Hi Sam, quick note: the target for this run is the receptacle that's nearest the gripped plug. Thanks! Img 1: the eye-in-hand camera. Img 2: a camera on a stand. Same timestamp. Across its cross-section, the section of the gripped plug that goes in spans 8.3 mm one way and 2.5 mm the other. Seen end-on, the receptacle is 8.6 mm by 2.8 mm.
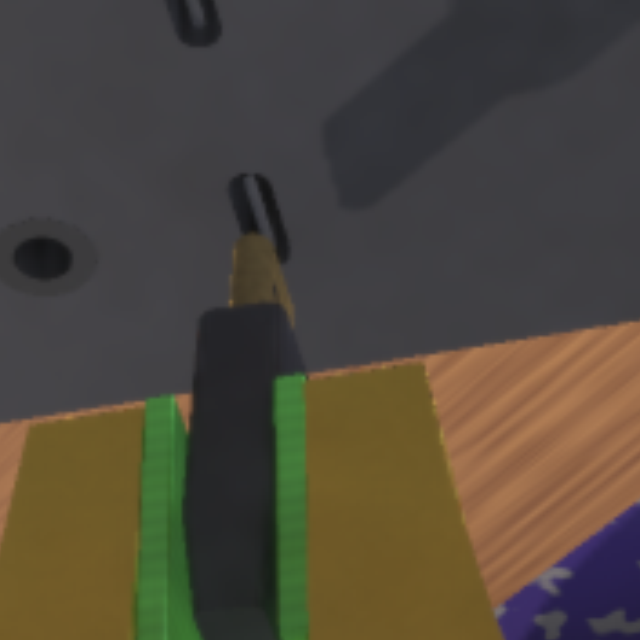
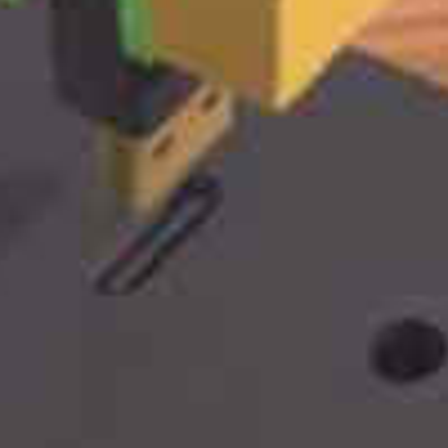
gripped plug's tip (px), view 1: (264,276)
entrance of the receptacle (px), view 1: (259,220)
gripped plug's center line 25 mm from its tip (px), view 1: (245,602)
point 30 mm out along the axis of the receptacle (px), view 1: (264,600)
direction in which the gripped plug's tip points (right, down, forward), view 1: [0.05, -0.64, 0.77]
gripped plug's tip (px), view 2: (167,160)
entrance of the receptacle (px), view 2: (156,233)
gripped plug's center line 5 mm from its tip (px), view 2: (165,87)
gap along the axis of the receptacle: 3.9 mm
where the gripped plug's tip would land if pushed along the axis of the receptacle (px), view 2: (172,217)
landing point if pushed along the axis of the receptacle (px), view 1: (263,234)
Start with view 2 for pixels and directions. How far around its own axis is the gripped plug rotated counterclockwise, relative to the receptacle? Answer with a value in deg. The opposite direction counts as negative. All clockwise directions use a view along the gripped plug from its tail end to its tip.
0
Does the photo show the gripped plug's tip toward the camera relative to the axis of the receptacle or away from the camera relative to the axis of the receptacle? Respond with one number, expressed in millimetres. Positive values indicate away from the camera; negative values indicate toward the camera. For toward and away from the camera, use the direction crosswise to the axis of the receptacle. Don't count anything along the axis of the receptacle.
0.9
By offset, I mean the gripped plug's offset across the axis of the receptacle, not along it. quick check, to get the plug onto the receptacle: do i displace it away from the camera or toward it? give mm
toward the camera, 0.9 mm
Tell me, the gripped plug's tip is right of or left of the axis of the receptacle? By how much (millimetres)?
right, 0.8 mm
